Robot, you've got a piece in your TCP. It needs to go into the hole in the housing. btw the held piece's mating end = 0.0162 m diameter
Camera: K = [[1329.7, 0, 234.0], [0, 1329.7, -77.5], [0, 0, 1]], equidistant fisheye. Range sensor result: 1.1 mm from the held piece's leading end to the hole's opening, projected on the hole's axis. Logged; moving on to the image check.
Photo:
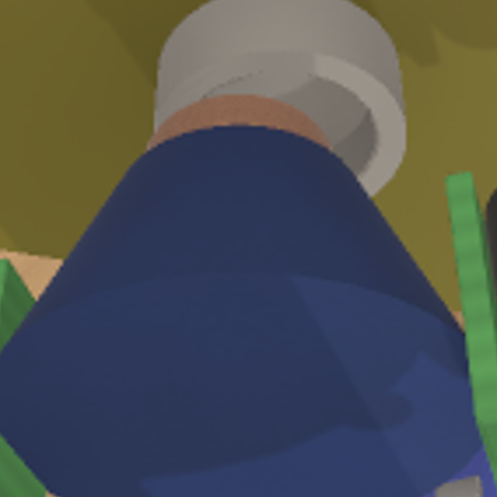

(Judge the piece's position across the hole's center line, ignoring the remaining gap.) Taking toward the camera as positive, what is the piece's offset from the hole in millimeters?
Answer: -0.7 mm
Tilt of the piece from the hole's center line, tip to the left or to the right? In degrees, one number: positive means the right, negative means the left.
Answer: -1
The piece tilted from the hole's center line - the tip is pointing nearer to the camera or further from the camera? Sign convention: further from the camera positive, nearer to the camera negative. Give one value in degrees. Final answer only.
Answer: 0
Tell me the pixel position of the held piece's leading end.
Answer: [239, 158]
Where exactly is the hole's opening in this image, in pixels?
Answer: [279, 143]
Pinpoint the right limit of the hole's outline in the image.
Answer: [375, 142]
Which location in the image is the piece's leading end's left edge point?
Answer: [149, 158]
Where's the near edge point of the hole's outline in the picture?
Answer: [280, 73]
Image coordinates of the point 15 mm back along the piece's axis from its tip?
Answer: [239, 298]
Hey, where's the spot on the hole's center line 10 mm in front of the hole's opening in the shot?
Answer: [281, 232]
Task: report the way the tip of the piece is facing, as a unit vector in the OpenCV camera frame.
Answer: [0.00, -0.60, 0.80]
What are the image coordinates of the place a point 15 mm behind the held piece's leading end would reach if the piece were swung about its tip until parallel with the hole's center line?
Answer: [237, 297]
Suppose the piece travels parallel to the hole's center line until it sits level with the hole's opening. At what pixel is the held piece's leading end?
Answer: [239, 148]
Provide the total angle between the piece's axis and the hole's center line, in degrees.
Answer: 1
